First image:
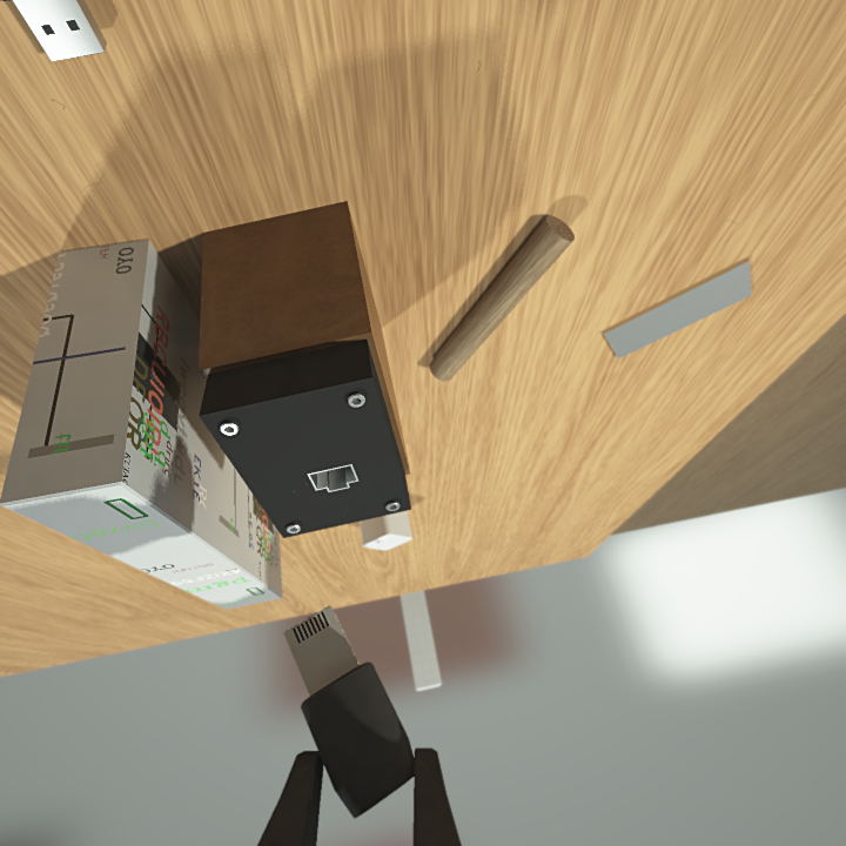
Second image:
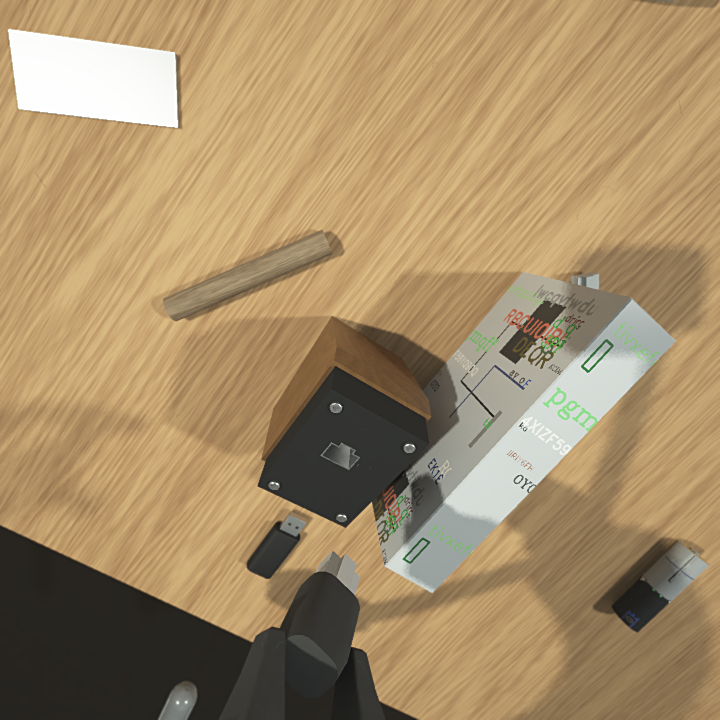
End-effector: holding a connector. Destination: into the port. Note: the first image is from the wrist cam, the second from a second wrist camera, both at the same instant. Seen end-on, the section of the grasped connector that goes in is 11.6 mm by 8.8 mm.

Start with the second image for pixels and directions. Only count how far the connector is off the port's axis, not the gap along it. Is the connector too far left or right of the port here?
right
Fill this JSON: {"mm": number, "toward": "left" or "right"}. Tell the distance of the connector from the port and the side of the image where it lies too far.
{"mm": 4.0, "toward": "right"}
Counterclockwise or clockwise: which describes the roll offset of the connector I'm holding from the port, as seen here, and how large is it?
Clockwise, 6.0°.
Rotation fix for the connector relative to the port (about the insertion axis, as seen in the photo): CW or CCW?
CCW
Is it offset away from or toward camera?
Away
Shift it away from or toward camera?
Toward
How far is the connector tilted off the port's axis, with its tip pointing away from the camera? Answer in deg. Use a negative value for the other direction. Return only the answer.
+24.0
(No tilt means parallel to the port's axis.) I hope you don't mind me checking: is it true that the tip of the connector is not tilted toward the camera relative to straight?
Yes
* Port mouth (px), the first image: (333, 477)
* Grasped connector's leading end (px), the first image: (309, 620)
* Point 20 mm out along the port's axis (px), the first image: (336, 534)
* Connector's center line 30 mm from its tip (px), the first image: (368, 752)
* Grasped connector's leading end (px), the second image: (339, 569)
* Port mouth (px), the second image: (340, 456)
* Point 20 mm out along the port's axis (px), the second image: (335, 495)
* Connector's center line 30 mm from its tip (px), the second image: (314, 640)
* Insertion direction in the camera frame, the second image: [0.04, -0.50, 0.86]
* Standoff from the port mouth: 43.9 mm
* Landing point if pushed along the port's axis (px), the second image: (349, 469)
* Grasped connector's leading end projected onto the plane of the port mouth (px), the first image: (308, 474)
